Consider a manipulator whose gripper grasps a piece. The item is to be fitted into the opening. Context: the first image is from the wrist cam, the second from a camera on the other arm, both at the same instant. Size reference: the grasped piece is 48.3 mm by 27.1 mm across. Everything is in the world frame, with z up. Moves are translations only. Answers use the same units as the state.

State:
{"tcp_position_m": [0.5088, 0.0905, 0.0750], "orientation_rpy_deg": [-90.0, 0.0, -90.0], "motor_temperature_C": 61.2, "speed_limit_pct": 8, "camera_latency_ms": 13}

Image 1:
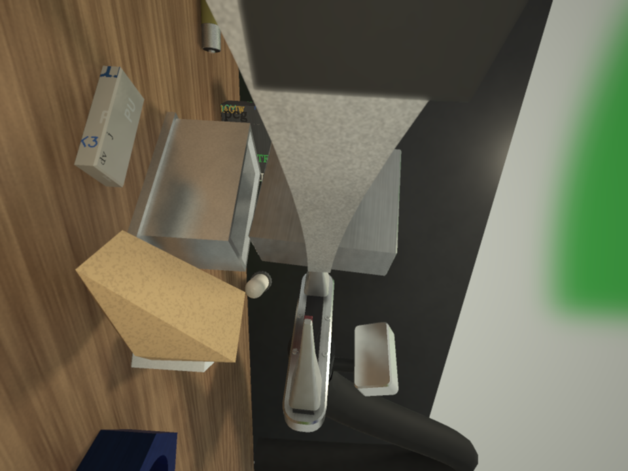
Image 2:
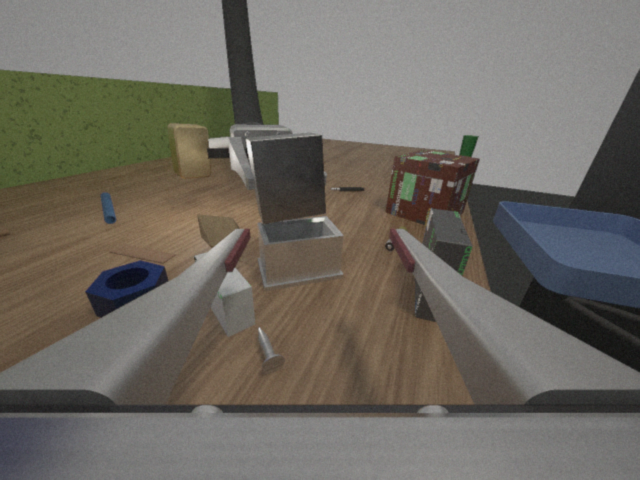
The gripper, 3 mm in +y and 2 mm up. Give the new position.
[0.5088, 0.0935, 0.0770]
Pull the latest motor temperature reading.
61.2 C
